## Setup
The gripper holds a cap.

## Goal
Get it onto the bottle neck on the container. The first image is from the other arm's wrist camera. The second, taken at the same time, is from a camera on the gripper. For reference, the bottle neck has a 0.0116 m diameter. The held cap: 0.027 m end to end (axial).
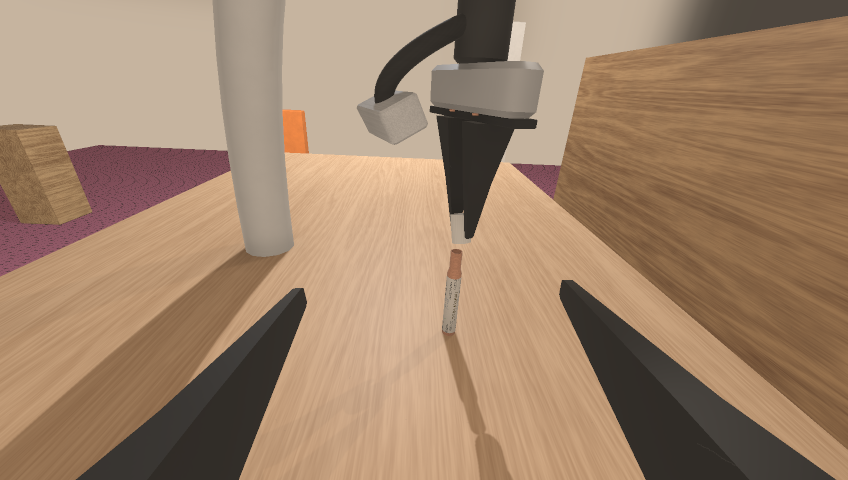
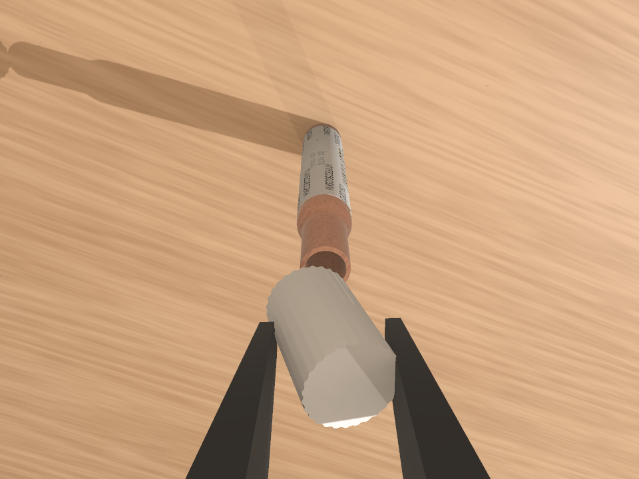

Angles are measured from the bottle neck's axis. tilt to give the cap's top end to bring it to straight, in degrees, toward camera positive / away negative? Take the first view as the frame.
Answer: +15°
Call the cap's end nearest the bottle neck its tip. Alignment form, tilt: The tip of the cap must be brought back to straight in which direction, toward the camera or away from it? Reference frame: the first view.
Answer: The tip must be brought back 15° away from the camera.
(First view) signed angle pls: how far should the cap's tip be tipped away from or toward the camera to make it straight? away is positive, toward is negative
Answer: +15°
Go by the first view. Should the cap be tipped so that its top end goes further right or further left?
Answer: right
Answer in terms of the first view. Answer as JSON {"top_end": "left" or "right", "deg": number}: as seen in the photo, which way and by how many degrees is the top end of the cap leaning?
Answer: {"top_end": "left", "deg": 9}
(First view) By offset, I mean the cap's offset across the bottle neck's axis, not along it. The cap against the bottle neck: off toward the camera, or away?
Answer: toward the camera
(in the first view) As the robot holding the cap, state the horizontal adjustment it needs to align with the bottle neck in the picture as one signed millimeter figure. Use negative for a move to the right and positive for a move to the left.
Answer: +3.6 mm
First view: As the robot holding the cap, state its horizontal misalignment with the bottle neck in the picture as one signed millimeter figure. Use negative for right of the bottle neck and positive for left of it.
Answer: -3.6 mm
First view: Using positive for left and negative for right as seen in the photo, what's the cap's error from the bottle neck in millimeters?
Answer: -3.6 mm
